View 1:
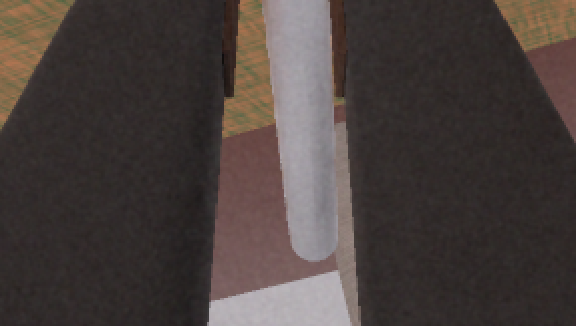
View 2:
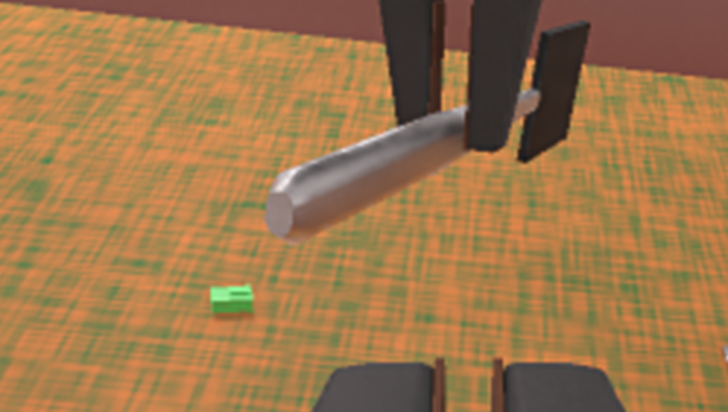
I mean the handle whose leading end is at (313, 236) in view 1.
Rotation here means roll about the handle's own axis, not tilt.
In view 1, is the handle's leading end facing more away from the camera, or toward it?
Away
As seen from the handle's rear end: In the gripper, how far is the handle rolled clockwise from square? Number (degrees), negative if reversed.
-8
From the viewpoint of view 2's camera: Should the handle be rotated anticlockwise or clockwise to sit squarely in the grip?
Anticlockwise
